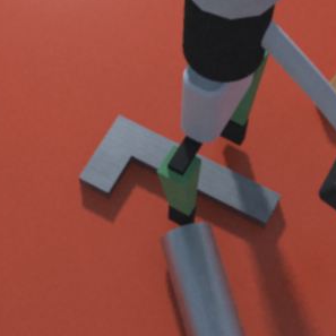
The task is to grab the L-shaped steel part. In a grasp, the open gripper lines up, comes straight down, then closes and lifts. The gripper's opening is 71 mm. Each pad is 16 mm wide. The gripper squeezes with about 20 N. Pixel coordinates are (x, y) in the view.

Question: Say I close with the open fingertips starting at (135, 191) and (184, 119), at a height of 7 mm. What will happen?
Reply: It's held firmly, and lifts cleanly.
